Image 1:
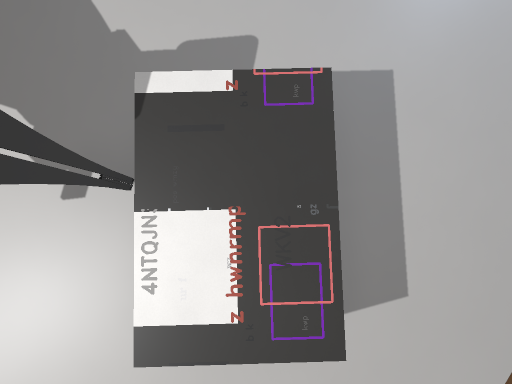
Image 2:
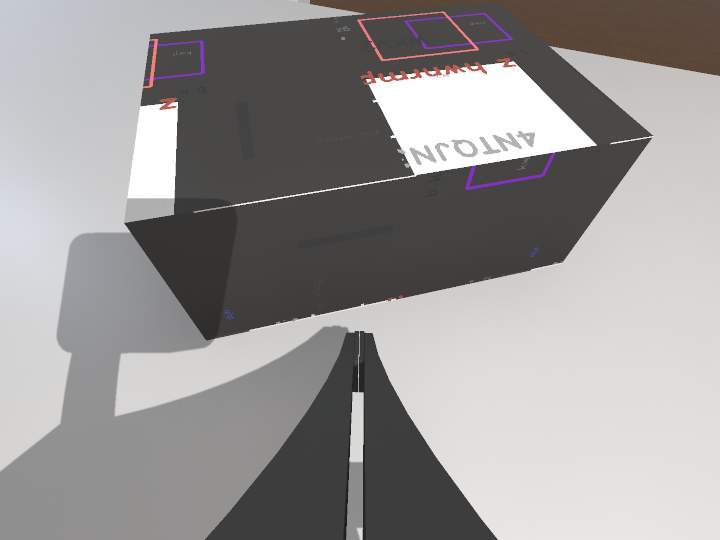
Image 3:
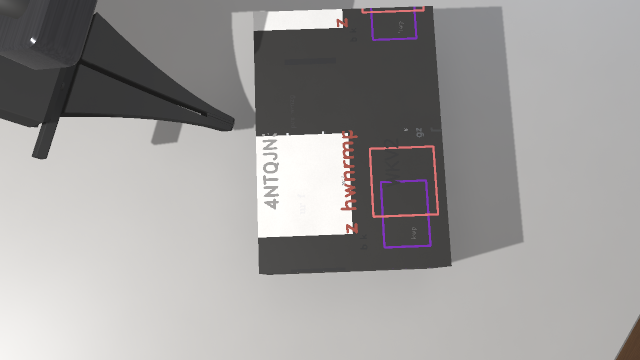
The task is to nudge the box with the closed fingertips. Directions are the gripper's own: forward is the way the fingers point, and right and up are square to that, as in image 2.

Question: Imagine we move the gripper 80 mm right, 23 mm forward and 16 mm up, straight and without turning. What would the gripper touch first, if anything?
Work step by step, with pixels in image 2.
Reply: Path of the gripper's tip: [359, 344] to [560, 286]
Height above the table: 13 mm to 13 mm
Nothing is in the way.
Answer: Nothing

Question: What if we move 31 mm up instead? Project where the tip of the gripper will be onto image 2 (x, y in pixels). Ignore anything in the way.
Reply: [361, 262]

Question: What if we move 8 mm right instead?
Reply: [381, 345]

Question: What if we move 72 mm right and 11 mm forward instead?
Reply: [545, 336]
